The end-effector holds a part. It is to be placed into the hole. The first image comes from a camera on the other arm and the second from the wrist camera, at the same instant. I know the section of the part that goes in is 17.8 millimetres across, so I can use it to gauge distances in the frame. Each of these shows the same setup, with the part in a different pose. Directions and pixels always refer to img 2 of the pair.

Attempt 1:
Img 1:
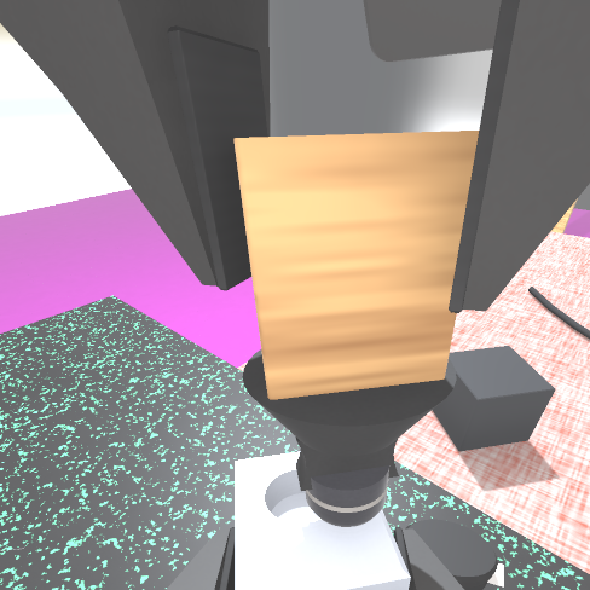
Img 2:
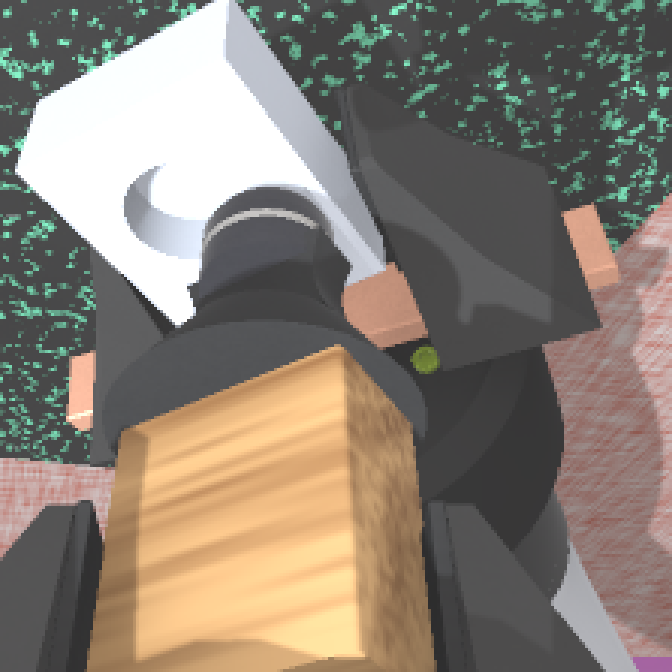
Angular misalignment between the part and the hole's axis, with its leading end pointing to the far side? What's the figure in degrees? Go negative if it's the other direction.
0
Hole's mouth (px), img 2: x=188, y=212

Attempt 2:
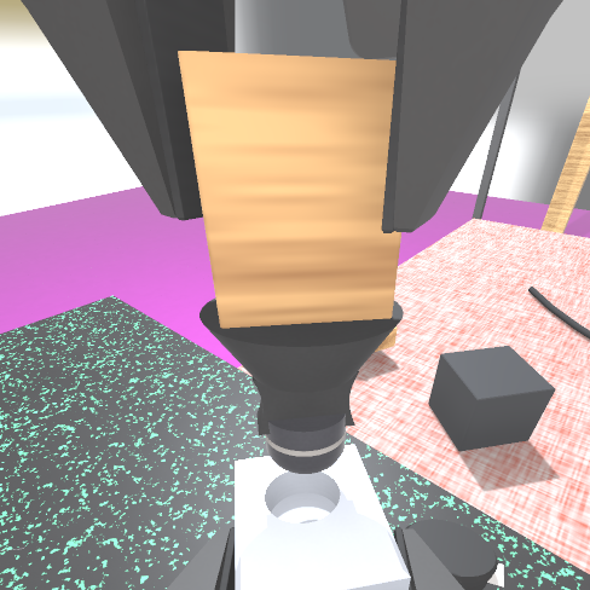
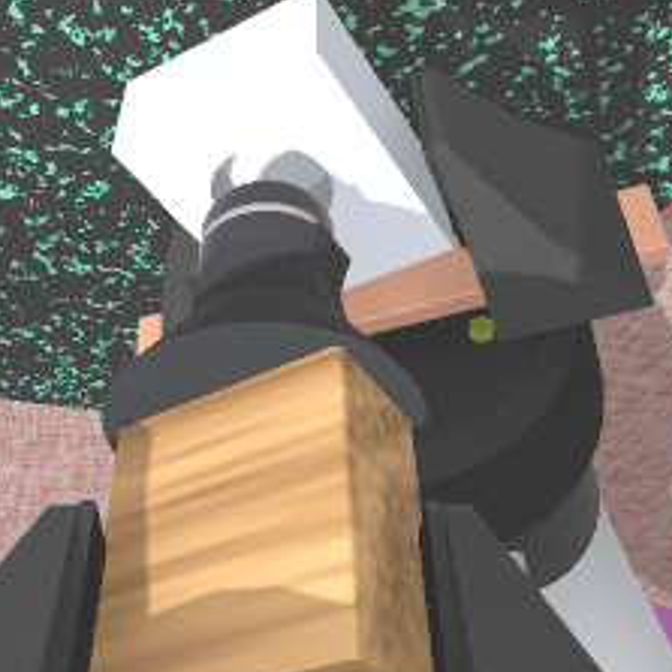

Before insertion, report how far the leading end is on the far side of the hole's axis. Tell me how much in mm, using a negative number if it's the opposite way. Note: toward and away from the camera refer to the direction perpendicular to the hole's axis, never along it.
-3.8

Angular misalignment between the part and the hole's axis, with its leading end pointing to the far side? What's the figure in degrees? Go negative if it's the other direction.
2
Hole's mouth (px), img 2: x=272, y=192

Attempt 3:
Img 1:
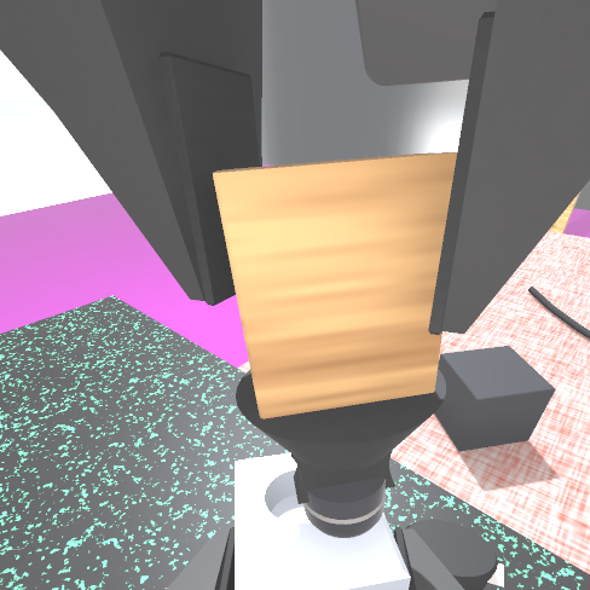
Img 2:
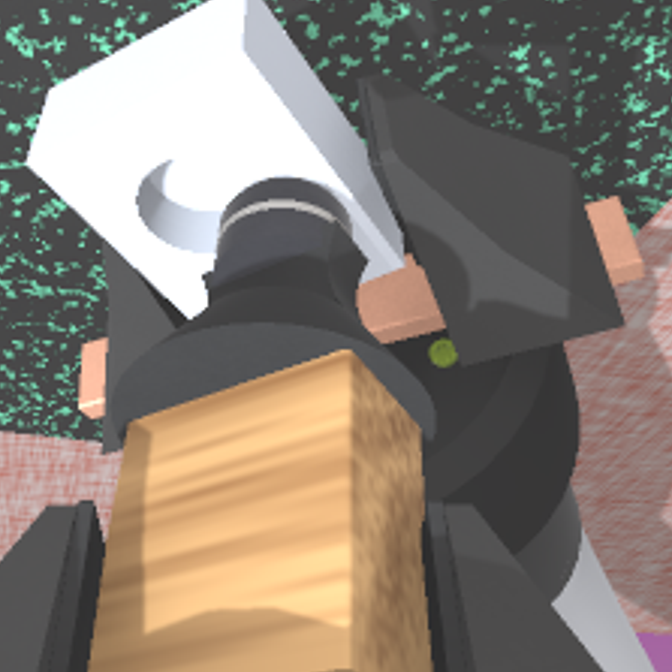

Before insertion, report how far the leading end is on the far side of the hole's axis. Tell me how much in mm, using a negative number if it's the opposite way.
1.0

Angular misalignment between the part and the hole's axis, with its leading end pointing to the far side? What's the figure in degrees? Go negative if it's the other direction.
-1
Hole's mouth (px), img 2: x=203, y=206

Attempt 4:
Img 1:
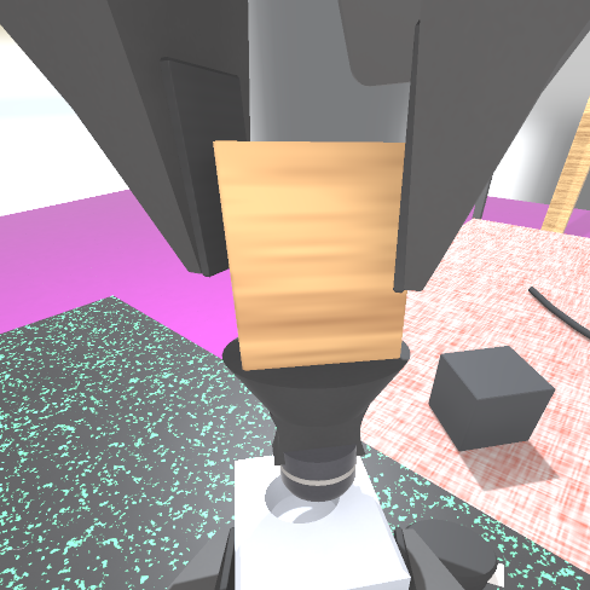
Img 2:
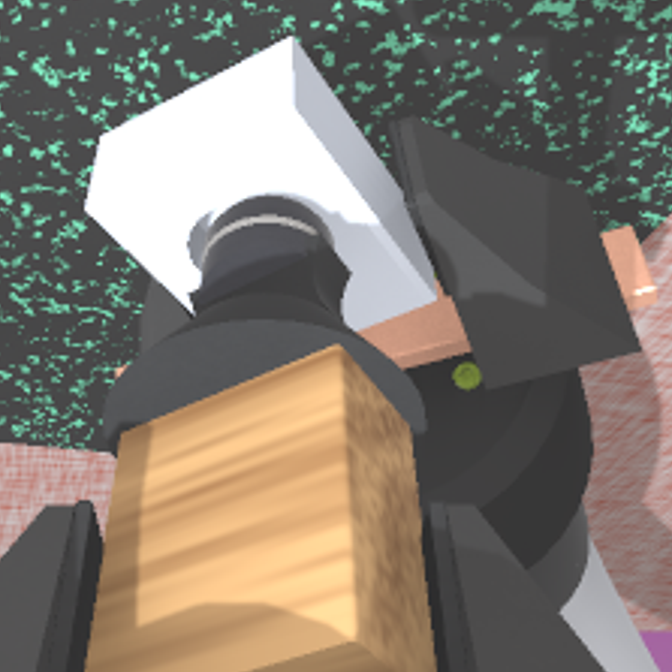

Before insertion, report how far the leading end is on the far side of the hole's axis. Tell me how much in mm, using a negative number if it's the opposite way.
-3.9

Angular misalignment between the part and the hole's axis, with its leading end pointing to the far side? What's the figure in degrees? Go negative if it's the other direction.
4
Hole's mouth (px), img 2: x=251, y=248

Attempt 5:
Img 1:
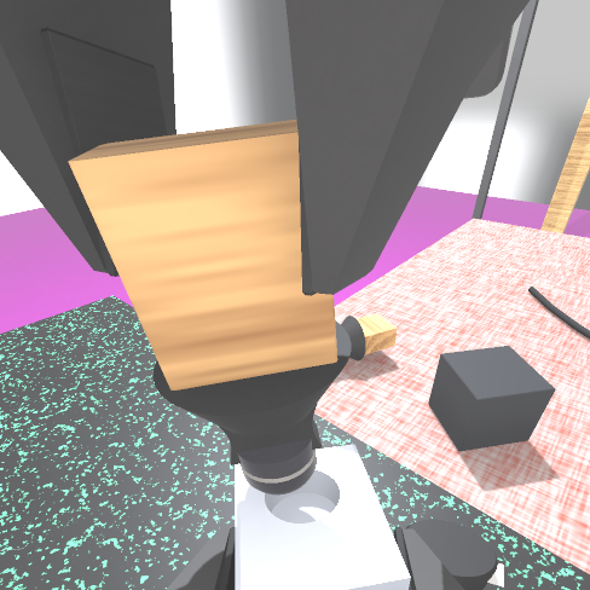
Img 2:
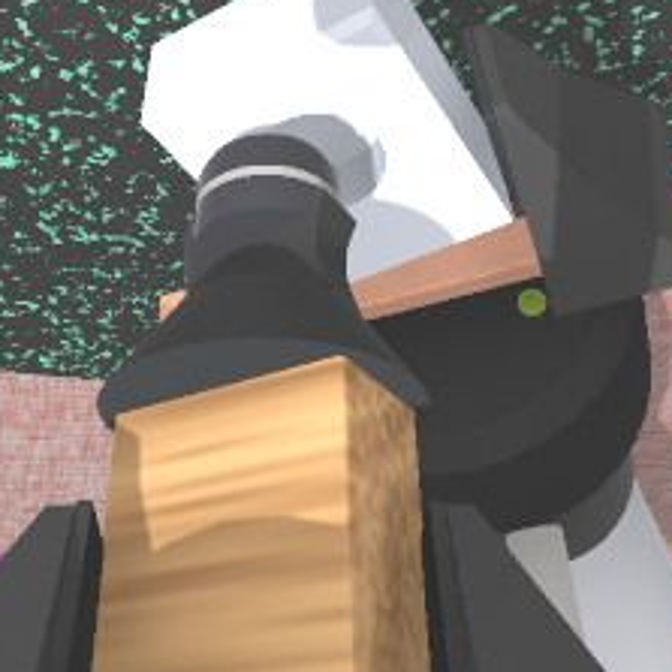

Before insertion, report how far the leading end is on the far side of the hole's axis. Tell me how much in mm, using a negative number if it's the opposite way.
-2.5

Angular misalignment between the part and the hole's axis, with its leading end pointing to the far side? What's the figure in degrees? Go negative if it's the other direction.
-8
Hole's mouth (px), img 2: x=318, y=164
